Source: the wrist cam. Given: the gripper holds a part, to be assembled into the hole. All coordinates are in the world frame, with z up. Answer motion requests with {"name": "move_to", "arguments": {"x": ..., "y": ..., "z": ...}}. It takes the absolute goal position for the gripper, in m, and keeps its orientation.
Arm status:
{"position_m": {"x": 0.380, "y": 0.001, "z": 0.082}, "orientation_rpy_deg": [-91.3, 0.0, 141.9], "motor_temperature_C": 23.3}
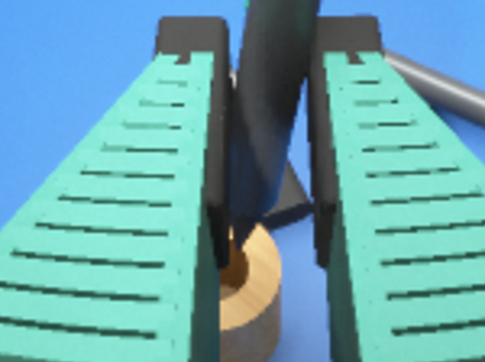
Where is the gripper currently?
{"x": 0.380, "y": 0.001, "z": 0.082}
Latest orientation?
[-91.3, 0.0, 141.9]
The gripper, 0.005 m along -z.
{"name": "move_to", "arguments": {"x": 0.380, "y": 0.001, "z": 0.077}}
